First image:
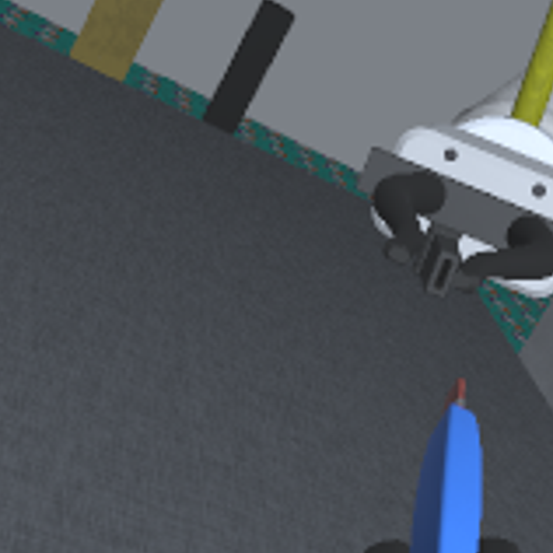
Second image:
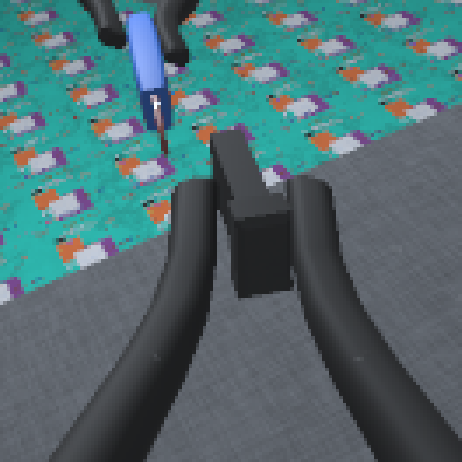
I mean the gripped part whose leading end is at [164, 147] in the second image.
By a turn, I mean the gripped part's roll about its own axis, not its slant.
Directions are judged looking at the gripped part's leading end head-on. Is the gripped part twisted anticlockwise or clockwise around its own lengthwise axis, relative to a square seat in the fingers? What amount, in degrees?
30 degrees anticlockwise
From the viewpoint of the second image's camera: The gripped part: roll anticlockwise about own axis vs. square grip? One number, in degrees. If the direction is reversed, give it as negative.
30
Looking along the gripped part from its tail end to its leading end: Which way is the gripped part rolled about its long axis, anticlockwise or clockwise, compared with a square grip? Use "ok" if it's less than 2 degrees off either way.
clockwise
